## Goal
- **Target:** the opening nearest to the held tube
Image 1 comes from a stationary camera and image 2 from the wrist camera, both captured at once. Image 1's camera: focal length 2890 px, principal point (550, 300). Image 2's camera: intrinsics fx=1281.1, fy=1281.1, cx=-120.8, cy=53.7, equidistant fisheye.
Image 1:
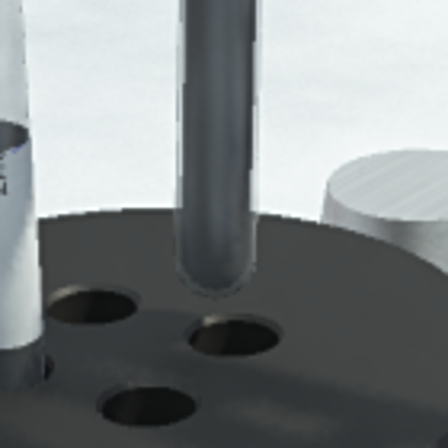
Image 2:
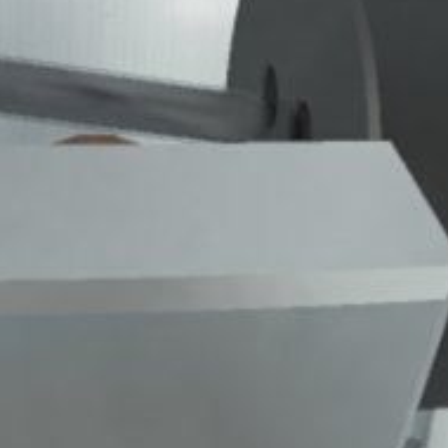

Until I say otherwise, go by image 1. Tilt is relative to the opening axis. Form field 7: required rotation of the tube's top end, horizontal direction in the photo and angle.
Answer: Left, 3°

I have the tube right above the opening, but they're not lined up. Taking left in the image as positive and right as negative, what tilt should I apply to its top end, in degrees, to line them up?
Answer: 3°

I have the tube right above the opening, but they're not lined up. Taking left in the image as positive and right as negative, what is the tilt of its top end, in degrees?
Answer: -3°

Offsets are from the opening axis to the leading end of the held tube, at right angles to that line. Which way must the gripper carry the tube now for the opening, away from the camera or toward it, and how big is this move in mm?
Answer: Toward the camera, 1.8 mm.

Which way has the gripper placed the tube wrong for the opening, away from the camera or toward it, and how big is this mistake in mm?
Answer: Away from the camera, 1.8 mm.

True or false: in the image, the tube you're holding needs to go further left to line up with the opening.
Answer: False

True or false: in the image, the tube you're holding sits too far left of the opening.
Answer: True

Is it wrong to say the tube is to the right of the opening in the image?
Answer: Yes

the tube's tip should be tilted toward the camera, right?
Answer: no

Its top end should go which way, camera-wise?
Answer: Toward the camera.

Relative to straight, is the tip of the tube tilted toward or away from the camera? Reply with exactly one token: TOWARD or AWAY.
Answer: TOWARD
